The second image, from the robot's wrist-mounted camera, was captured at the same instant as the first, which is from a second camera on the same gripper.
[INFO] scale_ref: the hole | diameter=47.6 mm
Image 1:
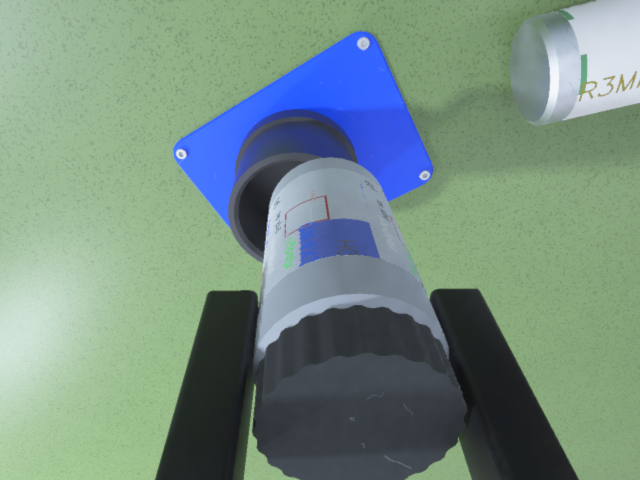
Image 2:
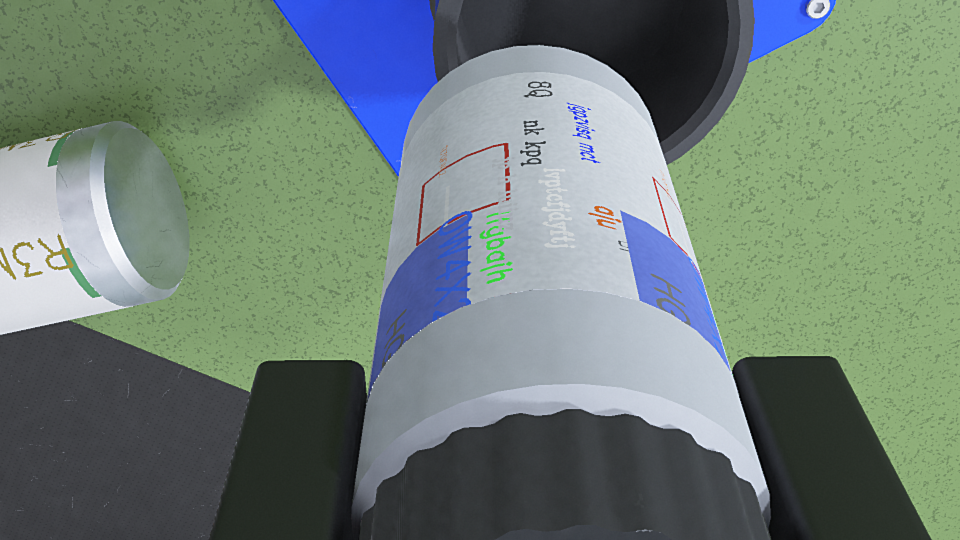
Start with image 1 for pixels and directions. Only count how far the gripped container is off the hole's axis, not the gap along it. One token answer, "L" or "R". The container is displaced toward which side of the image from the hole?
R
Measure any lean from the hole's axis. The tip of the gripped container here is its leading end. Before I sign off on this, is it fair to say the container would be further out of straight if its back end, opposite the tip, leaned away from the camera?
No
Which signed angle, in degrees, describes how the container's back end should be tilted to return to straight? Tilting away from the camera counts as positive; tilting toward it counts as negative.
+2°
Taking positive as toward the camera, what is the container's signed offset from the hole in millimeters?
+12.2 mm
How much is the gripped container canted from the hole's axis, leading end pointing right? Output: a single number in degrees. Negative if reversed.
-1
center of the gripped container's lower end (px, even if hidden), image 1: (327, 210)
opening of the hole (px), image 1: (296, 217)
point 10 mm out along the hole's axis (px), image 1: (295, 230)
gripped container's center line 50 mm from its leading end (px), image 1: (340, 298)
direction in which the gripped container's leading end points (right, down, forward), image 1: [-0.04, -0.52, 0.85]
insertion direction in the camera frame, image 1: [-0.02, -0.56, 0.83]
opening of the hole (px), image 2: (592, 48)
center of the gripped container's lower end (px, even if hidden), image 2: (529, 159)
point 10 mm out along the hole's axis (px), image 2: (600, 70)
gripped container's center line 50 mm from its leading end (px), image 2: (545, 366)
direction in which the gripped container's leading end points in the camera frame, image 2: [0.00, -0.59, 0.80]
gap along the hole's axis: 17.2 mm
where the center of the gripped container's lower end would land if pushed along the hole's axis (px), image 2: (523, 114)
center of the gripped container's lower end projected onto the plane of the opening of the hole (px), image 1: (325, 189)
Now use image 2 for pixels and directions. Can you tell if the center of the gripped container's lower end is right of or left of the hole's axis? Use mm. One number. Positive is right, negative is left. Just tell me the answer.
-14.4
